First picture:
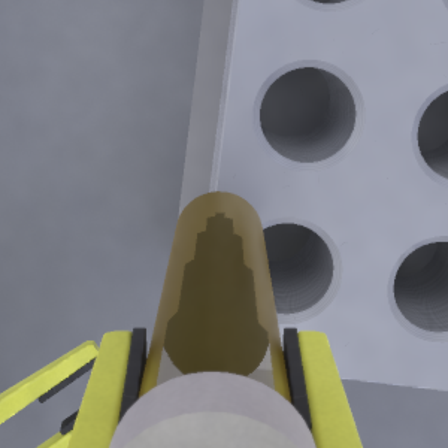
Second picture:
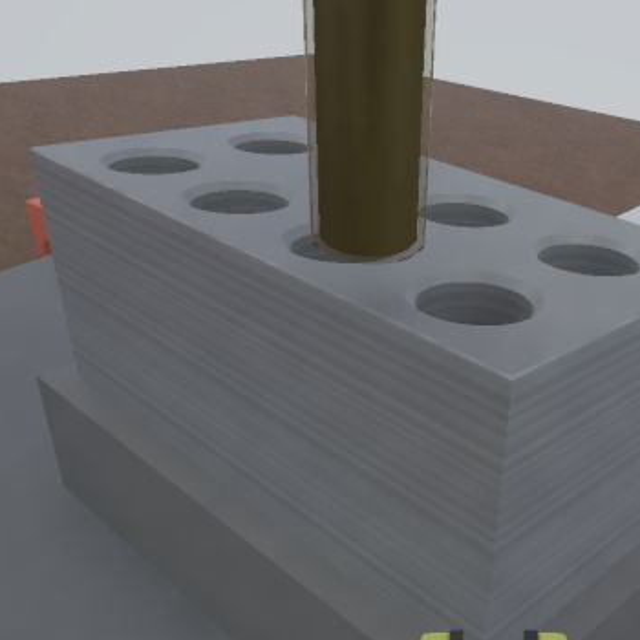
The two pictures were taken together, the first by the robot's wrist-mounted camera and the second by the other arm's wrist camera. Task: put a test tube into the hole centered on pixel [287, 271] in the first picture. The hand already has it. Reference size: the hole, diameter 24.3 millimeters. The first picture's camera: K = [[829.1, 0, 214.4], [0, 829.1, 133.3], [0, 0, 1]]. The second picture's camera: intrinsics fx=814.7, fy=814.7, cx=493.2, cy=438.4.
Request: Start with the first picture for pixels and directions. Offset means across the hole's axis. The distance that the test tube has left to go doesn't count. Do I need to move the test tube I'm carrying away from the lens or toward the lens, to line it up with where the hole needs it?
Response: I need to move it away from the lens.
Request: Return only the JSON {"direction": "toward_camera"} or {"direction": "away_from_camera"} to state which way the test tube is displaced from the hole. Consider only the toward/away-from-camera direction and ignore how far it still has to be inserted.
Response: {"direction": "toward_camera"}
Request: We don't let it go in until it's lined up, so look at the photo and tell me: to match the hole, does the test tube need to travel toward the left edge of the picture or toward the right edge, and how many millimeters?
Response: Toward the right edge, 15.0 mm
